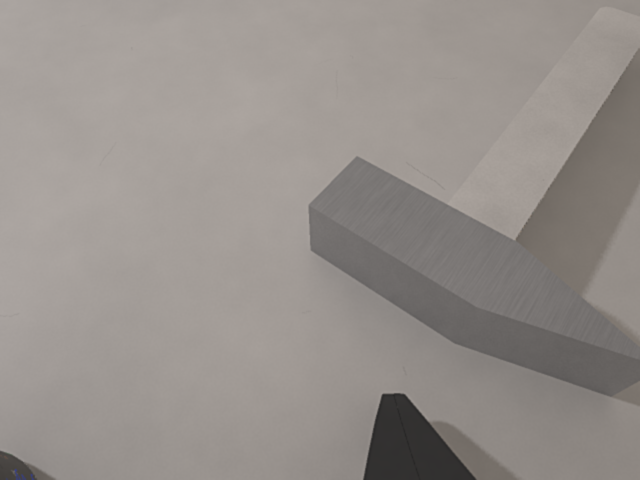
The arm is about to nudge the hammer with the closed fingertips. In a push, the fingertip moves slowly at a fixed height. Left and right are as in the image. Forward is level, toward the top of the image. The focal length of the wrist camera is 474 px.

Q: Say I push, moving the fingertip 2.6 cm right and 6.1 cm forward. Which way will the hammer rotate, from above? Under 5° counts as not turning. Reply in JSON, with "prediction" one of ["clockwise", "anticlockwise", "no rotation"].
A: {"prediction": "no rotation"}
